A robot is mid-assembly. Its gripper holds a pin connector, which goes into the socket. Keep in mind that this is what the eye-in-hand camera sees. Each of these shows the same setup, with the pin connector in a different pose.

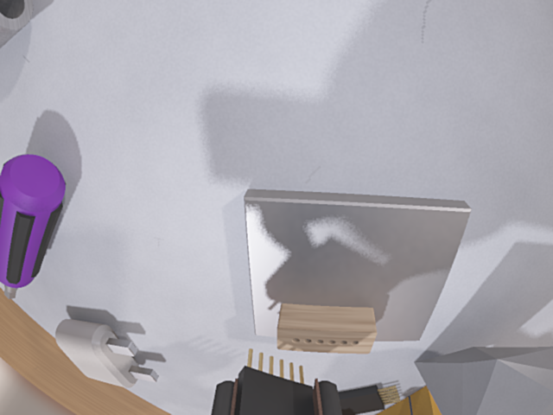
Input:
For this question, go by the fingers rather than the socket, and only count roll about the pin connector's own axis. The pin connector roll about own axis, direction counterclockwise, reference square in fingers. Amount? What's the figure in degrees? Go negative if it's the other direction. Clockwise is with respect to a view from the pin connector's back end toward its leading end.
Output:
-28

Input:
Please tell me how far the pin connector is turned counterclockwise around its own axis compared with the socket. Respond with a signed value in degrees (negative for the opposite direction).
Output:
-28
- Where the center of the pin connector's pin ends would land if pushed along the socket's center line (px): [277, 354]

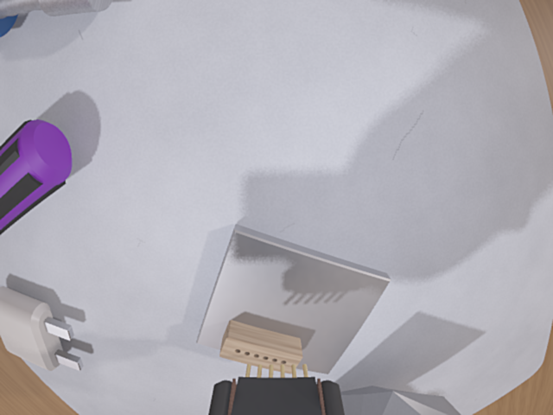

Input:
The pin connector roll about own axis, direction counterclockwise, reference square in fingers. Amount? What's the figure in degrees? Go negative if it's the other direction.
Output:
0

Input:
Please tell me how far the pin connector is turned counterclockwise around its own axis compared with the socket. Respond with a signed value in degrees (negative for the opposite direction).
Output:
21
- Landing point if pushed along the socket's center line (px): [275, 341]

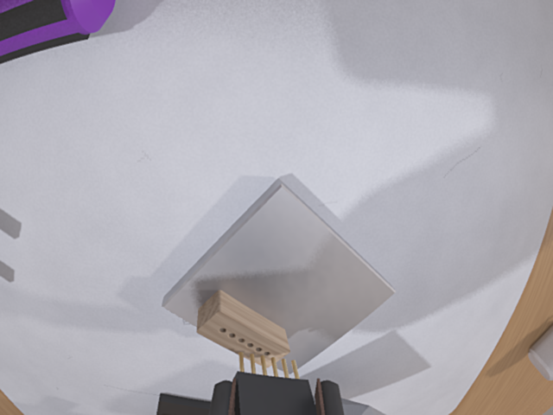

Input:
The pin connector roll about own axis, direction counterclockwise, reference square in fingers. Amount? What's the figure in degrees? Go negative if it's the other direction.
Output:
-23

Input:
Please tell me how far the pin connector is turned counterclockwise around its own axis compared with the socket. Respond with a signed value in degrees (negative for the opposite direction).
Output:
22
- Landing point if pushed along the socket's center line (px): [267, 354]

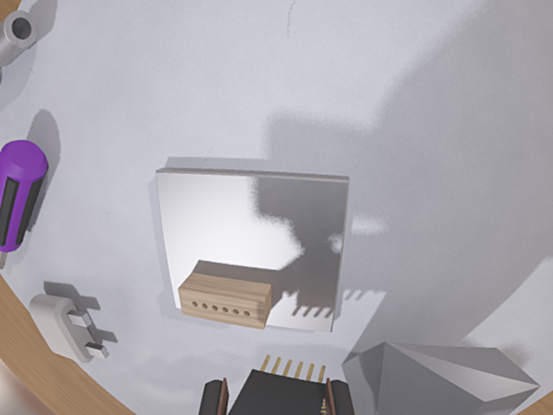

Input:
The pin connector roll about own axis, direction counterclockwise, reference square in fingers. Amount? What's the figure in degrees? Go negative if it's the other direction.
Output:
-1

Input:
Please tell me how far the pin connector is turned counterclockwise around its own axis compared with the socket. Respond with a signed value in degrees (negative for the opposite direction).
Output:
0
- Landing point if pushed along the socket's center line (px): [297, 352]

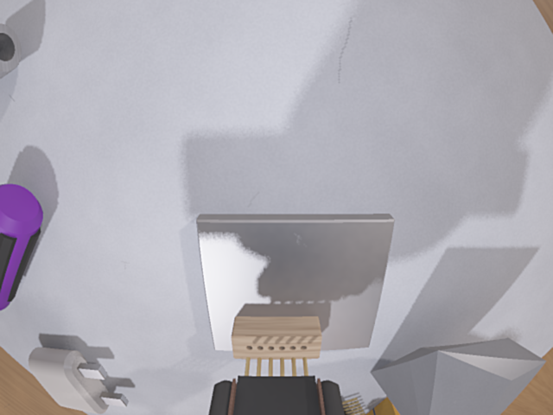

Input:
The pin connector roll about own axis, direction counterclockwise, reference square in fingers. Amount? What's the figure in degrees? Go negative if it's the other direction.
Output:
0

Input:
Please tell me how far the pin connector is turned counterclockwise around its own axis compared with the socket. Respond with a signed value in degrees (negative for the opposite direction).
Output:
0
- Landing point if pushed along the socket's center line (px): [276, 348]
